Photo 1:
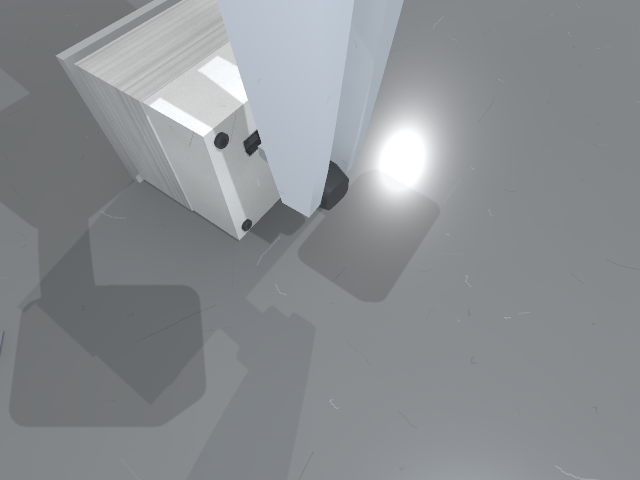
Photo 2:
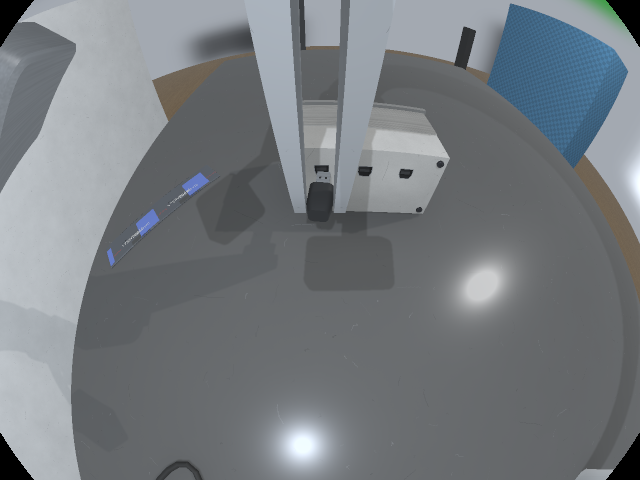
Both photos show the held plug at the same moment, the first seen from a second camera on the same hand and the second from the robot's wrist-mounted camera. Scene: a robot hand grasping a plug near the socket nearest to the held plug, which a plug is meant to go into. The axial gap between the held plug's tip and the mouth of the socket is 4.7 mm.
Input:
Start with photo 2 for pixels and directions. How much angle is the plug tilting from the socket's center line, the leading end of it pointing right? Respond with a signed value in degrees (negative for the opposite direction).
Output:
5
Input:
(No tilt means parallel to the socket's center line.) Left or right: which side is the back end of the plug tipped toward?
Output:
Left
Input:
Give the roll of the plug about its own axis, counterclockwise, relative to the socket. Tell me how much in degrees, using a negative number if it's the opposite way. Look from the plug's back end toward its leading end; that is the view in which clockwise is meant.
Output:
-1
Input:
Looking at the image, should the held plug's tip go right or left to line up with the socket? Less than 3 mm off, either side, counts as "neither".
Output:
neither
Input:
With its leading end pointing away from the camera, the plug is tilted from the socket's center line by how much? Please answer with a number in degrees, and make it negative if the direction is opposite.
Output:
0
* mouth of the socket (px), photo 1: [253, 143]
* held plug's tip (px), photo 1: [266, 147]
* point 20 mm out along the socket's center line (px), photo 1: [298, 167]
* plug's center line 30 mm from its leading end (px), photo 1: [331, 189]
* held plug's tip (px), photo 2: [323, 175]
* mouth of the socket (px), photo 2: [321, 170]
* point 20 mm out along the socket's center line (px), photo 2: [320, 192]
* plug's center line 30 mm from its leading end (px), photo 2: [318, 212]
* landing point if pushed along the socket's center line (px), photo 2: [324, 171]
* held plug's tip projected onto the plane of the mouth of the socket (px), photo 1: [256, 142]
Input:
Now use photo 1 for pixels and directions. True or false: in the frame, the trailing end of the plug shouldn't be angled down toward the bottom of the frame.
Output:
True
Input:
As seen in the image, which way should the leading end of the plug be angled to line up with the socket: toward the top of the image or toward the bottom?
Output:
bottom
